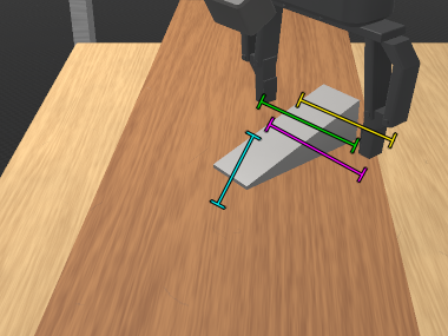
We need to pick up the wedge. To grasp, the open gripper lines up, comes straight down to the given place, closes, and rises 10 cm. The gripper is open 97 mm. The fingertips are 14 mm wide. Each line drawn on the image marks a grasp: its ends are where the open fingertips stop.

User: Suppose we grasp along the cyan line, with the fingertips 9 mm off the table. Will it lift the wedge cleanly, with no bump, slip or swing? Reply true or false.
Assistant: false
